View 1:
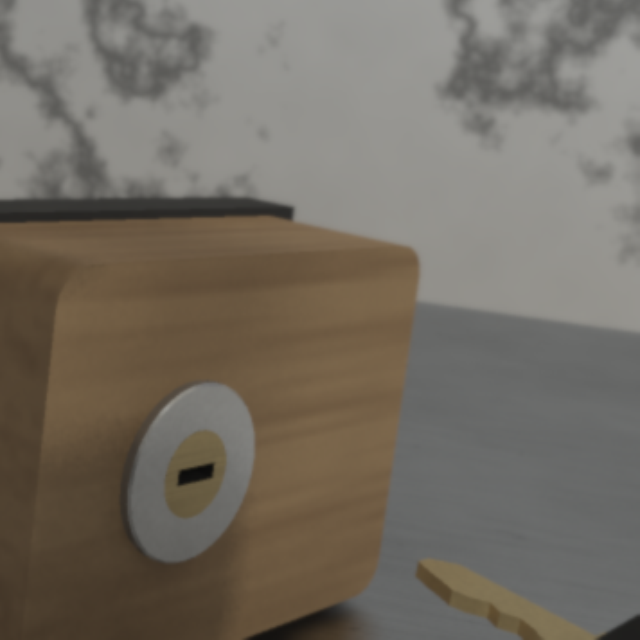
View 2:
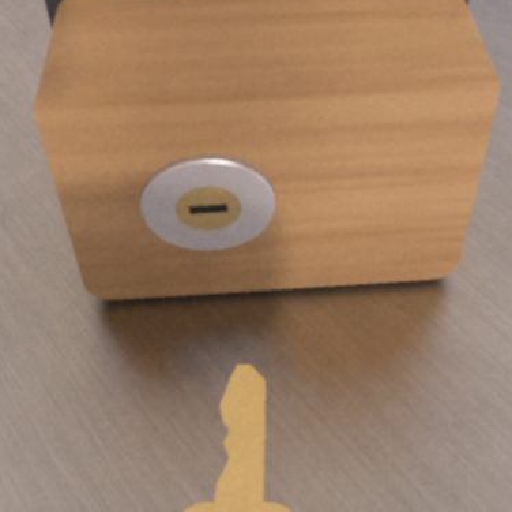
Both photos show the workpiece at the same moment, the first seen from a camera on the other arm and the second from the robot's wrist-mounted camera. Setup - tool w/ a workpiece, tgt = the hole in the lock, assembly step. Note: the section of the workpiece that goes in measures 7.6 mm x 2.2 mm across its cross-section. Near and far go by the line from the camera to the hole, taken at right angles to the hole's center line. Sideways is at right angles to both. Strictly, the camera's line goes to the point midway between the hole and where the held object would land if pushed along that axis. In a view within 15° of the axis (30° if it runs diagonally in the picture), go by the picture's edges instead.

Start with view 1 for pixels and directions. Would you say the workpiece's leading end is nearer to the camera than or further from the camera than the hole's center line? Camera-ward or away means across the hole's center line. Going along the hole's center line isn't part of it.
further

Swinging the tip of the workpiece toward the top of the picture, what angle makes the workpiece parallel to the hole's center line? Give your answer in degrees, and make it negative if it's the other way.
-4.7

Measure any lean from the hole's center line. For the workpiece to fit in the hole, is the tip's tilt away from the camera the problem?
Yes

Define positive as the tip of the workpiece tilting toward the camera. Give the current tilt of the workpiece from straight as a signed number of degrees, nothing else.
-2.7
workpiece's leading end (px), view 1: [422, 567]
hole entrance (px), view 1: [195, 474]
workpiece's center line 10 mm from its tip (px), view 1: [487, 602]
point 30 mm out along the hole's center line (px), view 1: [364, 547]
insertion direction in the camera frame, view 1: [-0.66, -0.17, 0.73]
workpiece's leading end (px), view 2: [243, 367]
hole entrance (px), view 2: [208, 209]
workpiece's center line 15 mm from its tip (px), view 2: [240, 454]
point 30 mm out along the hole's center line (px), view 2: [209, 337]
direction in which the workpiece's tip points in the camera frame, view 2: [0.00, -0.71, 0.70]
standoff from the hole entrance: 35.2 mm
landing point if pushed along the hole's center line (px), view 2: [237, 213]
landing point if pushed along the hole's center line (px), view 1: [220, 480]
